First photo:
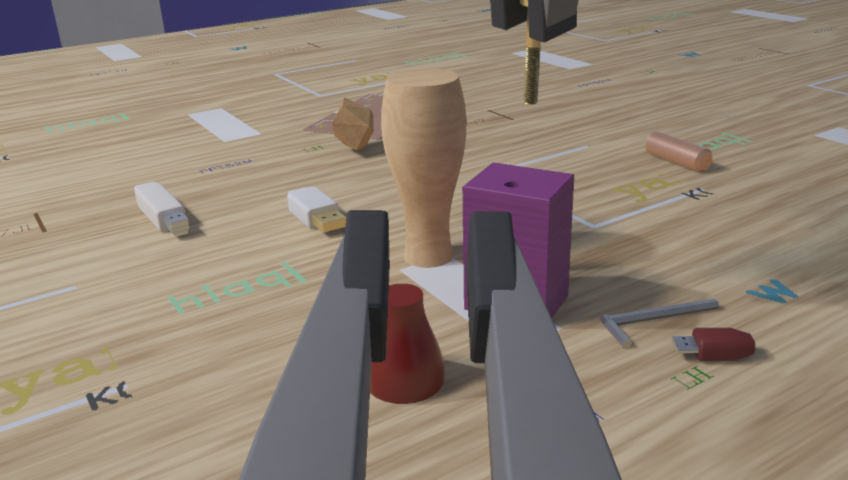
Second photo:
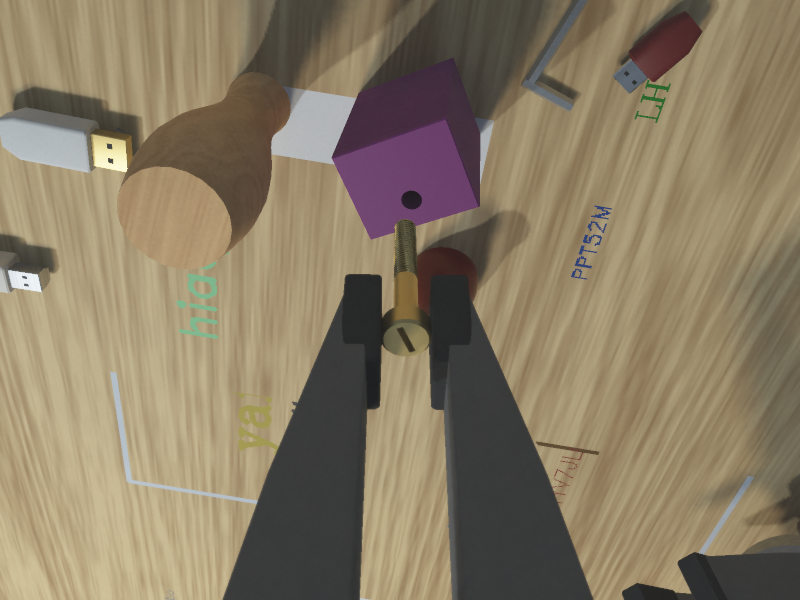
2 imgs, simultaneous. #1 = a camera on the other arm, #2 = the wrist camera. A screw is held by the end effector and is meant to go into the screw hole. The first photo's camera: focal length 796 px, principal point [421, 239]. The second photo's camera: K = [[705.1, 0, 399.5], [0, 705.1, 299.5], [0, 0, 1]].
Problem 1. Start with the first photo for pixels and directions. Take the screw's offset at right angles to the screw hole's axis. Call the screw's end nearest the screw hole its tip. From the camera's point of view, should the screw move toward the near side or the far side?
Toward the near side.

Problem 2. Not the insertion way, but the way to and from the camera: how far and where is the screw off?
5 mm too far from the camera

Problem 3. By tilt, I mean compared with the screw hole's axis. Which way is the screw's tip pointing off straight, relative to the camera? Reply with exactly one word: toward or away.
away

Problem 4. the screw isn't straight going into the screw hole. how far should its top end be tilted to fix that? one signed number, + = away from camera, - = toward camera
+6°

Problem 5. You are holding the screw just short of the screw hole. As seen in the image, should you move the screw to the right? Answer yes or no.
No

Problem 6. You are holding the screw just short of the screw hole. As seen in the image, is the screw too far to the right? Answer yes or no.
Yes

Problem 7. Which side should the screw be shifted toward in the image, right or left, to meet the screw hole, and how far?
Left, 6 mm
